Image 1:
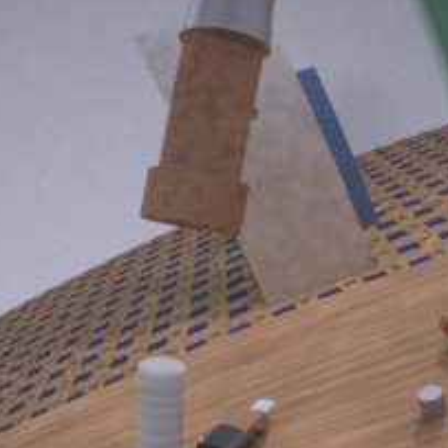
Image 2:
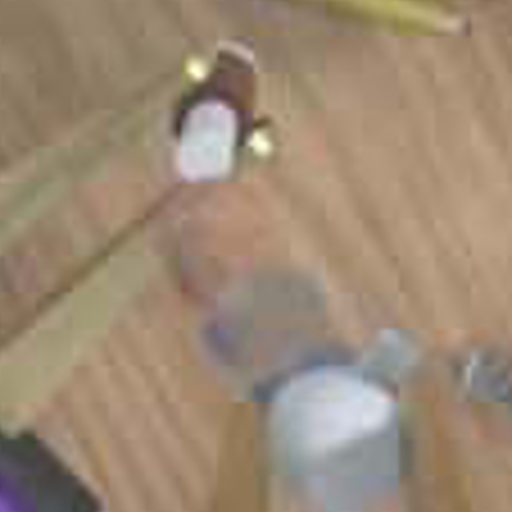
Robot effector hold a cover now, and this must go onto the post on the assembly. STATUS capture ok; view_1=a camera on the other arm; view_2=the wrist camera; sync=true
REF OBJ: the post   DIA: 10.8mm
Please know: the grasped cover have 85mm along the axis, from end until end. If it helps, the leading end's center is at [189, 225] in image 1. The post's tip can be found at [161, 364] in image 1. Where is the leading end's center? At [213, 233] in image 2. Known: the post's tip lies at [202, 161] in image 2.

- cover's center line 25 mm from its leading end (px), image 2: [244, 285]
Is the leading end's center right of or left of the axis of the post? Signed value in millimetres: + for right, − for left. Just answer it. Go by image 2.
5.1
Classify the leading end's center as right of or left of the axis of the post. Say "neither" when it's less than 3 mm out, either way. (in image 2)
right
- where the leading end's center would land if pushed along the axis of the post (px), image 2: [225, 176]
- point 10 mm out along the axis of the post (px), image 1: [162, 322]
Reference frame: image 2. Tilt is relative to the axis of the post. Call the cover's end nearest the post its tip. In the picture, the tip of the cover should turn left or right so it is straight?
right
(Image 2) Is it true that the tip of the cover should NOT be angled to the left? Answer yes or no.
yes
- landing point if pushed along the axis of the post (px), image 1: [185, 362]
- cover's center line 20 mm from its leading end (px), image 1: [206, 136]
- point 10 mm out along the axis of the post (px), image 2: [197, 177]
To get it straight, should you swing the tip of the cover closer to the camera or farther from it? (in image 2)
closer
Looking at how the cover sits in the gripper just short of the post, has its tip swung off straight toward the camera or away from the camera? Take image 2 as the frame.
Its tip has swung 4° away from the camera.
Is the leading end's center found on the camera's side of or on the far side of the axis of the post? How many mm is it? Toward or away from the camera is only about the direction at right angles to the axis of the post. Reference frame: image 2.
2.0 mm to the far side
